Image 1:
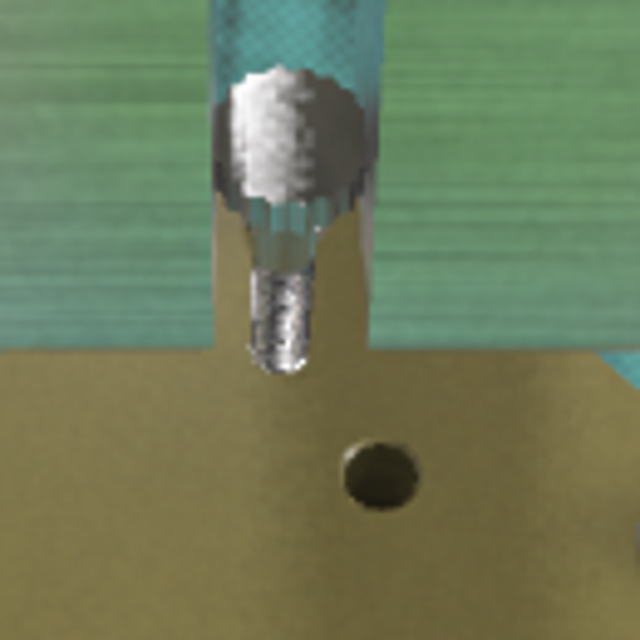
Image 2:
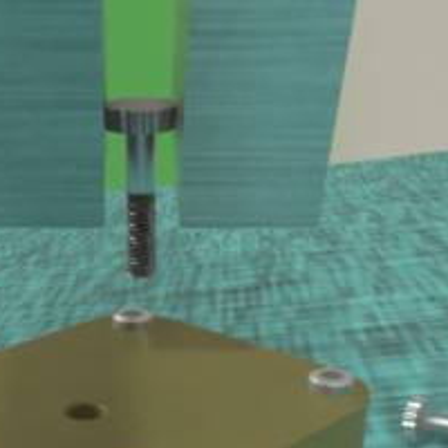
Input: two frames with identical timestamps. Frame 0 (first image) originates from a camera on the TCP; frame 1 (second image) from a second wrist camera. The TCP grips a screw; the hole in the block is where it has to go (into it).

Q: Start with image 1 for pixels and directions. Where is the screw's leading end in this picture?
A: (279, 350)

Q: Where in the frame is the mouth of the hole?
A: (380, 474)

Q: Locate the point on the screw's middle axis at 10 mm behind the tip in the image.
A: (285, 226)

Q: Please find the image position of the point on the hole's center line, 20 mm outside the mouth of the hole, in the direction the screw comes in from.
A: (404, 272)

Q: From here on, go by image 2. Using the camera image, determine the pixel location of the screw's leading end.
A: (141, 274)

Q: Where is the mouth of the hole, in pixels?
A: (84, 411)

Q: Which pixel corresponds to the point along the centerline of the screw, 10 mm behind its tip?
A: (140, 173)

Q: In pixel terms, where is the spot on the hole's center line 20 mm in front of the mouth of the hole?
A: (81, 222)

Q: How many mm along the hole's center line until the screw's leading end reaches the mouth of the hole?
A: 15 mm

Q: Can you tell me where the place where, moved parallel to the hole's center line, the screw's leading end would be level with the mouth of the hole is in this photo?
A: (140, 407)

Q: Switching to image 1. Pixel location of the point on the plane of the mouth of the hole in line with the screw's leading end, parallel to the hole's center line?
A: (275, 488)

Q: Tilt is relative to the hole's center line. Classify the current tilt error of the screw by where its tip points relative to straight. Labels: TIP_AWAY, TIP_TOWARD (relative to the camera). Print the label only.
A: TIP_TOWARD

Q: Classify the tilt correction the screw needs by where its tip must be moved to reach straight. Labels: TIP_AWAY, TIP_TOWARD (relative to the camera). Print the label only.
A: TIP_AWAY

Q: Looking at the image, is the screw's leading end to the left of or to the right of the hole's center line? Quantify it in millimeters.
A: 6 mm left

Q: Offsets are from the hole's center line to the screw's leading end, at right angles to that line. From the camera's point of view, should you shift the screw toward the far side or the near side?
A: The far side

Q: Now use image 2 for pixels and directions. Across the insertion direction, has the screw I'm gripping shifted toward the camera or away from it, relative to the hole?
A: It has shifted away from the camera.

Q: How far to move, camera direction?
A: 1 mm toward the camera.
